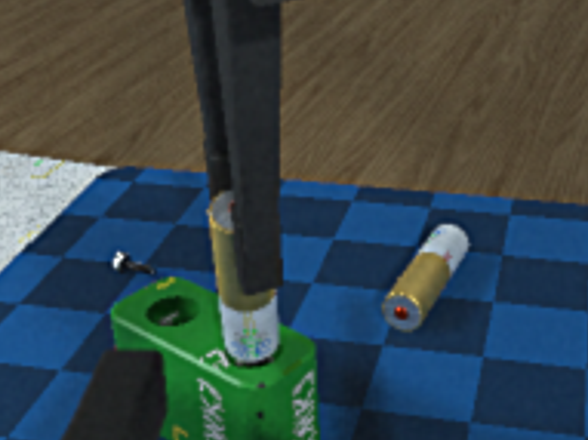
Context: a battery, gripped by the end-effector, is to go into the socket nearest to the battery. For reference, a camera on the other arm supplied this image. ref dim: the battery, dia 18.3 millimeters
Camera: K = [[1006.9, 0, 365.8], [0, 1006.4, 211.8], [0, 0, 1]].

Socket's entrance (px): [252, 350]
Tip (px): [251, 339]
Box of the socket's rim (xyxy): [223, 334, 281, 368]
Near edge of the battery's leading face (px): [253, 361]
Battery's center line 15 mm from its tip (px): [249, 312]
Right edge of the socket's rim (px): [281, 348]
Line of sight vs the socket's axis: 54°
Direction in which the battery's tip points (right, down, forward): [-0.03, 0.67, 0.74]
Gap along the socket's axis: 5 mm
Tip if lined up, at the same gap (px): [251, 339]
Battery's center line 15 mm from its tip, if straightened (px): [248, 301]
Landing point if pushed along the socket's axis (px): [252, 350]

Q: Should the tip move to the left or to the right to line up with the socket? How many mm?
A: 0 mm

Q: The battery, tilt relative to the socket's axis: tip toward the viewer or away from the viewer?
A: Away

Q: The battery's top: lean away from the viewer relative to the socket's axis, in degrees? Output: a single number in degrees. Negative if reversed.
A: -20
